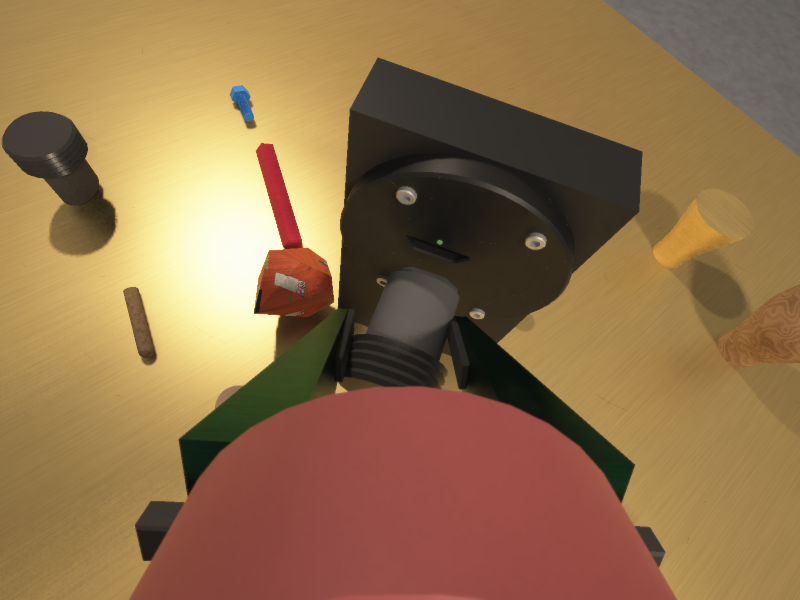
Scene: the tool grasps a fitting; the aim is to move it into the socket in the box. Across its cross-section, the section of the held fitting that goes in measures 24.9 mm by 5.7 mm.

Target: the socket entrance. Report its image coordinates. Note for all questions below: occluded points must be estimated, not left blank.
(435, 251)
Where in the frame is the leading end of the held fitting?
(429, 274)
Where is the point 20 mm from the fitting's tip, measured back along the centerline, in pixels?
(412, 318)
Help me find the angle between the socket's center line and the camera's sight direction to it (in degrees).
55.5
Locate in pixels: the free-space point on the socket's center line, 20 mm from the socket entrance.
(421, 295)
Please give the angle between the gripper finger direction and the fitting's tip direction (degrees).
44.9
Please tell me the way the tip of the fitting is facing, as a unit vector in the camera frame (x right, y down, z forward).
[0.33, -0.85, 0.42]
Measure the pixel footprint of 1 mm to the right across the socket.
2.6
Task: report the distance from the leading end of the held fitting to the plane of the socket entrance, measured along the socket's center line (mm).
5.4
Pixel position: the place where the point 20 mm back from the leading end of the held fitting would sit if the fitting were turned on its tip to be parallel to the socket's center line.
(414, 318)
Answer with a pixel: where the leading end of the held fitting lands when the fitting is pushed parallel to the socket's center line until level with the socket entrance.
(432, 263)
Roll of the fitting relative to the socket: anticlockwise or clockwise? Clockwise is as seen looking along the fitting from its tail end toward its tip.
Anticlockwise
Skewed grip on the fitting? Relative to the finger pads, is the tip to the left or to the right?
Right
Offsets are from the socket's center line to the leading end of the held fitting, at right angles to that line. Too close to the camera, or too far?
Too far.
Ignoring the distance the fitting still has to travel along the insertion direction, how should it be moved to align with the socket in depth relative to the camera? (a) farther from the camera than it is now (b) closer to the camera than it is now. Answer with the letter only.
b
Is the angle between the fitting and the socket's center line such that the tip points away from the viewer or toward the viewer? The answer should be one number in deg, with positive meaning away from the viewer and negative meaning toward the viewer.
-1.9
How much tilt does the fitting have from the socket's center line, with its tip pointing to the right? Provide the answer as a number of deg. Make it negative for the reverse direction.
2.1
